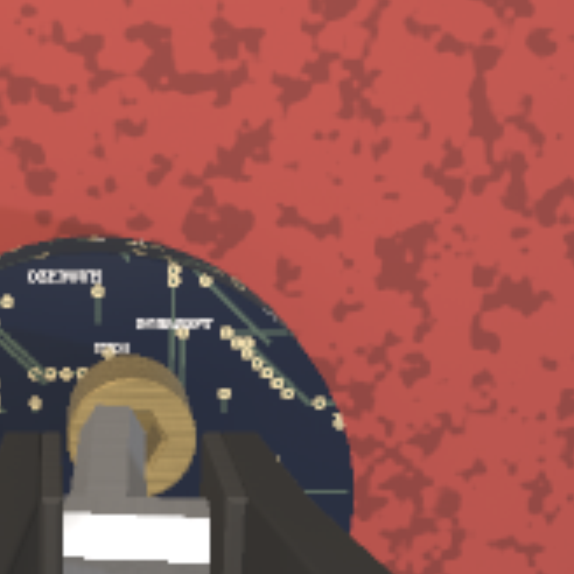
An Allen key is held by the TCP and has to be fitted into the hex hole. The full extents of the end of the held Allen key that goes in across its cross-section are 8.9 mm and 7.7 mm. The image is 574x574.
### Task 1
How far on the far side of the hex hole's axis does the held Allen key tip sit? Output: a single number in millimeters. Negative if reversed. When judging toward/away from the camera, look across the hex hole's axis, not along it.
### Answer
-6

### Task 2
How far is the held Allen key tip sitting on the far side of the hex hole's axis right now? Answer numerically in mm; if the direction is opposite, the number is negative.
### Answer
-6

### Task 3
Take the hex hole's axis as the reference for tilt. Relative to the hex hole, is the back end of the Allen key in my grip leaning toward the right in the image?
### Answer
No

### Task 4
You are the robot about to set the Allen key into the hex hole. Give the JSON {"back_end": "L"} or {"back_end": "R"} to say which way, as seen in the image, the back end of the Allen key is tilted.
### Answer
{"back_end": "L"}

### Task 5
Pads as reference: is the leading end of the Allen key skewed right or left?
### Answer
Right

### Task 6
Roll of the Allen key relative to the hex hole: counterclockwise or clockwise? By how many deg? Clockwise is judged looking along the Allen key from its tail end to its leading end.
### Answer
Clockwise, 1 degree

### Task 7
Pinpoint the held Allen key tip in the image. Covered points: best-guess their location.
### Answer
(112, 430)

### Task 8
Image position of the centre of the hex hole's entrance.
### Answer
(131, 440)

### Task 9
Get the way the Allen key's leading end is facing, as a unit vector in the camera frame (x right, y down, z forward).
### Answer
[0.08, -0.23, 0.97]

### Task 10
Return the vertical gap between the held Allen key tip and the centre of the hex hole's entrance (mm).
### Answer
10 mm

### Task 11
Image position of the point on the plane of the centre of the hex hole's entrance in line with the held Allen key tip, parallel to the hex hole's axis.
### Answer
(110, 404)

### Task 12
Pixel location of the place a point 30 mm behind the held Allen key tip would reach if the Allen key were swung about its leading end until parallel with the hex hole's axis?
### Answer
(119, 533)

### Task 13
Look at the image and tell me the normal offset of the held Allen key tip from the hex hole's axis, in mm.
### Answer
6 mm
